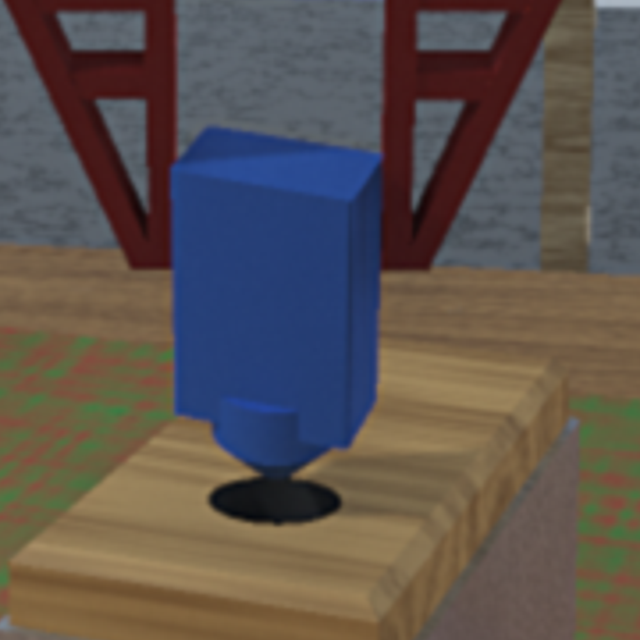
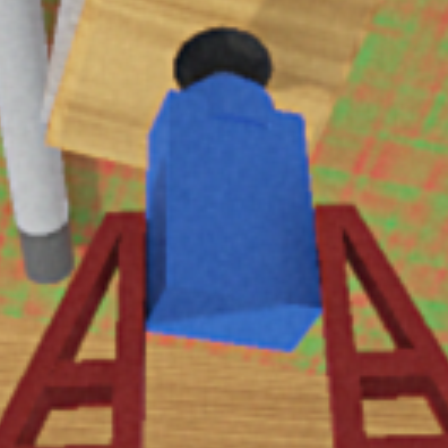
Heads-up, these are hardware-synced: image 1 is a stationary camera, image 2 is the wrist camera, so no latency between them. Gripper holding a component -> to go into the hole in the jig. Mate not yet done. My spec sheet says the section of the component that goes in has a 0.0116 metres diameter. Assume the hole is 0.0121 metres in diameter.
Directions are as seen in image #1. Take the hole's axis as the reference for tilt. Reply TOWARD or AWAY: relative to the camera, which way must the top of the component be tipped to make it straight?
AWAY

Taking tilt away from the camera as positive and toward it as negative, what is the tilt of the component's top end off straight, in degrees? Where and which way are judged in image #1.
-14°

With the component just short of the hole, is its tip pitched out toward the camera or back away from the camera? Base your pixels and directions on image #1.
Back away from the camera
